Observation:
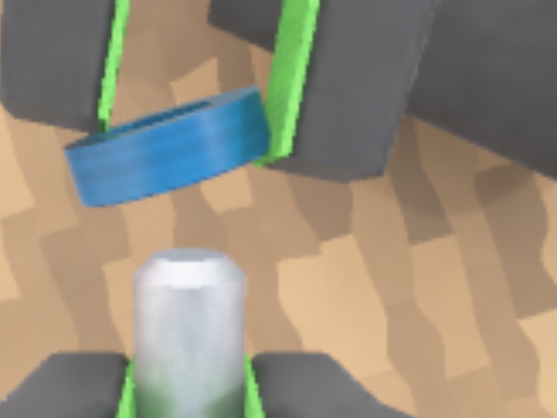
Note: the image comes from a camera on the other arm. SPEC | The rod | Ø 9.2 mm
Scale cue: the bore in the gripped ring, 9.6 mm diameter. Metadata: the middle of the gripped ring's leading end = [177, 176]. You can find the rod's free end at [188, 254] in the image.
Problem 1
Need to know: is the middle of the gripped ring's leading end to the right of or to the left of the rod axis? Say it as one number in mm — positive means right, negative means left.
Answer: -0.9
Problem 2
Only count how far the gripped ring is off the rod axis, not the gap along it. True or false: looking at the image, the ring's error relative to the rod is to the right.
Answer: False
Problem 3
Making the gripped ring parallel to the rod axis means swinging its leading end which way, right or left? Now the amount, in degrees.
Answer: 16° left
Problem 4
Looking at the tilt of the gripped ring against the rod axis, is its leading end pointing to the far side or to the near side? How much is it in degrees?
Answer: 0°
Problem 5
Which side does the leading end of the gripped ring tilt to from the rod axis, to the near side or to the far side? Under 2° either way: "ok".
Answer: ok
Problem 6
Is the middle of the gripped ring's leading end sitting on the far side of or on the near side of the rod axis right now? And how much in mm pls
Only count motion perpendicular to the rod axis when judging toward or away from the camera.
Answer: 12.4 mm to the far side
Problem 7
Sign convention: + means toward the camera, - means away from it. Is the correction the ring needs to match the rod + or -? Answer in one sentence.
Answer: The correction is +.
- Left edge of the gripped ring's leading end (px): [81, 204]
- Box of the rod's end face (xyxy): [151, 248, 225, 261]
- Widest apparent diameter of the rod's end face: 74 px
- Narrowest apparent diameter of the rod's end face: 13 px
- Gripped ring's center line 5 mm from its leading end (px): [161, 120]
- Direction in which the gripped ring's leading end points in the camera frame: [0.28, 0.90, 0.33]
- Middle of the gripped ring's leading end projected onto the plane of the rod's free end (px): [178, 229]
